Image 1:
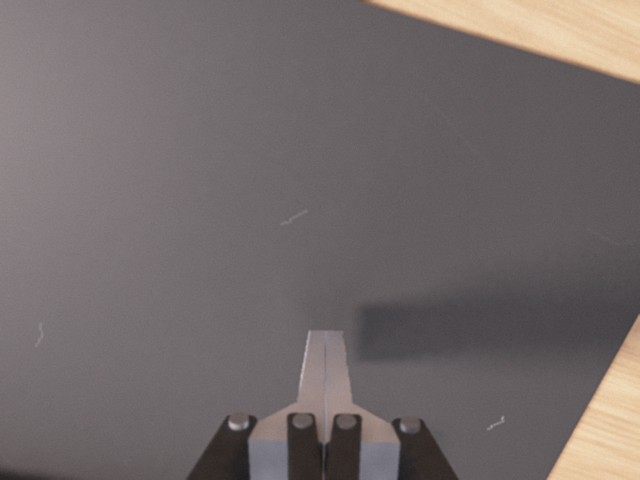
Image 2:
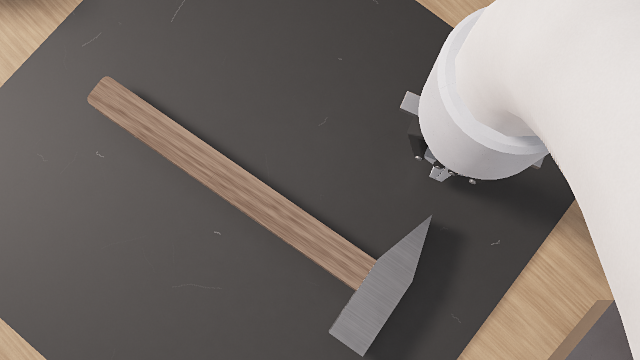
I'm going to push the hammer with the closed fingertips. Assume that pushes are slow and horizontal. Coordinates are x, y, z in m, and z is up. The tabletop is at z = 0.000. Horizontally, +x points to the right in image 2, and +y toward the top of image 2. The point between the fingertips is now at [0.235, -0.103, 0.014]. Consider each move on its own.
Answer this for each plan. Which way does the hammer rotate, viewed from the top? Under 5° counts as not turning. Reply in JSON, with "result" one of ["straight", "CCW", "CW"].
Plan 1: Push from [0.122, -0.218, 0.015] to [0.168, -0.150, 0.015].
{"result": "CW"}
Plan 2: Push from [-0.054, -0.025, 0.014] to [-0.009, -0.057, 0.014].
{"result": "straight"}
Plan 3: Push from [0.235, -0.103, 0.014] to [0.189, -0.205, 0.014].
{"result": "CW"}
